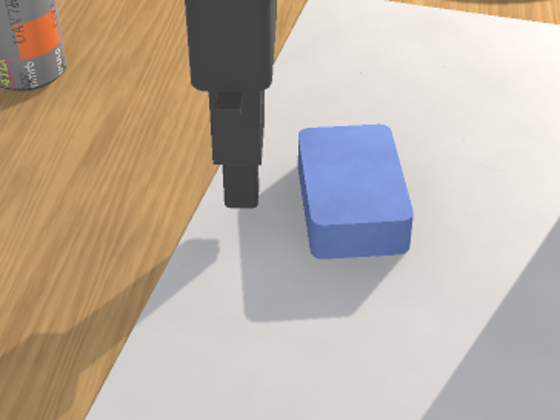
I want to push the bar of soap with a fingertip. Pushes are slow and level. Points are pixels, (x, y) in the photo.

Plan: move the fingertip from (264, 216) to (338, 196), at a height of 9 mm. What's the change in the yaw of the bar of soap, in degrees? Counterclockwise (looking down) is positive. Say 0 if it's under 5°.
0

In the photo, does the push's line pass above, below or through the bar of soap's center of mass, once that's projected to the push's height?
Through it

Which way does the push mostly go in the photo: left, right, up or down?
right
